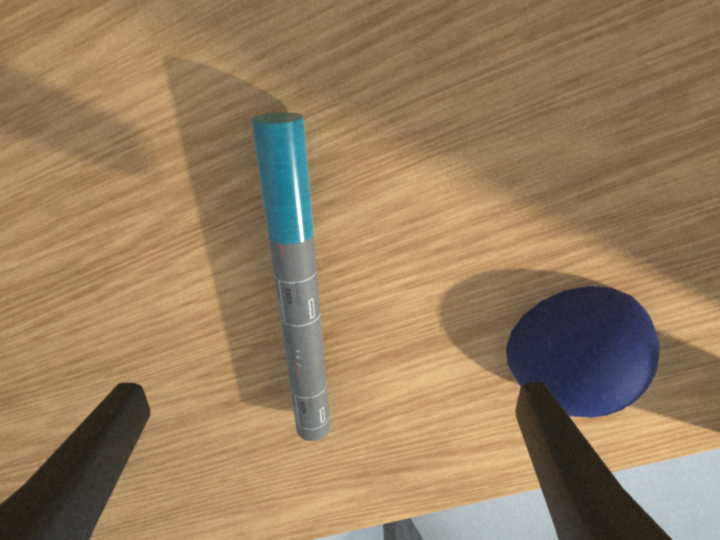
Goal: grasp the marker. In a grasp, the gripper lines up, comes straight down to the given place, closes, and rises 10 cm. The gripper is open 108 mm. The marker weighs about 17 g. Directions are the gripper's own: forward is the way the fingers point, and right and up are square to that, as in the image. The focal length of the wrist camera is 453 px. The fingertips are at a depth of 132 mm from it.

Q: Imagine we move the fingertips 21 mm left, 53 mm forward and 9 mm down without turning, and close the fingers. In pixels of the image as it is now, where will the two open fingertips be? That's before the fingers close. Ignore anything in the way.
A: (154, 316) and (422, 315)

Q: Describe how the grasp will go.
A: It's held firmly, and lifts cleanly.
